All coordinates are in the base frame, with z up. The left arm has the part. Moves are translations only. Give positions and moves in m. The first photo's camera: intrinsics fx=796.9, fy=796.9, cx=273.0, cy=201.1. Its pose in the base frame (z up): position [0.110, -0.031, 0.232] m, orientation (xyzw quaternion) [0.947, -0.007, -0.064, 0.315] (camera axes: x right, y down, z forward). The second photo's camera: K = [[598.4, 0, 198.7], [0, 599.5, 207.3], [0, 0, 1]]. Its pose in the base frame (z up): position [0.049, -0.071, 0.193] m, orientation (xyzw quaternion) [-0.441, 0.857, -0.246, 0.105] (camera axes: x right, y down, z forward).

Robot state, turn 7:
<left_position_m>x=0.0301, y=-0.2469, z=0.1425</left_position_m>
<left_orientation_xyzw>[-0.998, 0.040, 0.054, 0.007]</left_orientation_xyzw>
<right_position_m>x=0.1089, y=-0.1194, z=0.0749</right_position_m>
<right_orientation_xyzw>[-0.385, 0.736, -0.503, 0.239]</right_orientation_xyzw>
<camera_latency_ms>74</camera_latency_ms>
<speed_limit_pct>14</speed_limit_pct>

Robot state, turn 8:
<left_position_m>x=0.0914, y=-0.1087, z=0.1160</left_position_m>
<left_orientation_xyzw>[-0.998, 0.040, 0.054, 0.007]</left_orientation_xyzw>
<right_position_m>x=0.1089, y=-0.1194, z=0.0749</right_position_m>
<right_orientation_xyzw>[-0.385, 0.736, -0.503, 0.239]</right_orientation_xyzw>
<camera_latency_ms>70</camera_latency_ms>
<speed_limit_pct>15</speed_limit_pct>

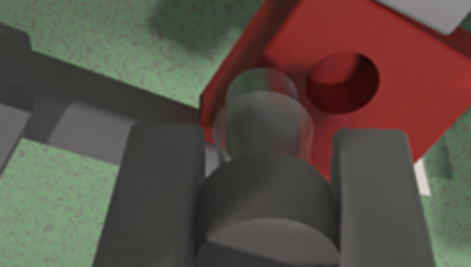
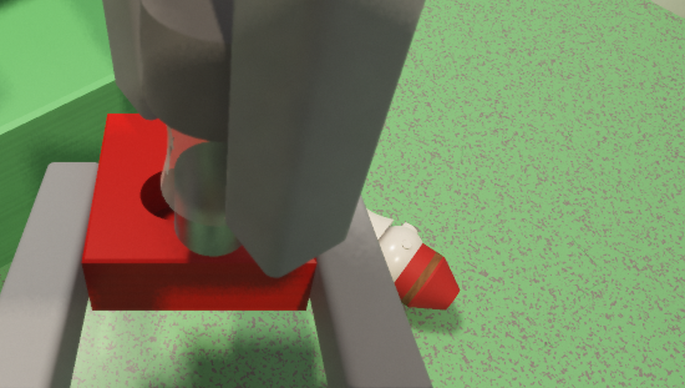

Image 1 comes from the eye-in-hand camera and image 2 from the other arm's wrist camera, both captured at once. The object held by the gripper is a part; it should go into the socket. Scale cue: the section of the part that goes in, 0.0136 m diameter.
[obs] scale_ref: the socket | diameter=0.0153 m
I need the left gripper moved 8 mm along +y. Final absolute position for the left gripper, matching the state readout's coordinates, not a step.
x=0.0914, y=-0.1007, z=0.1160
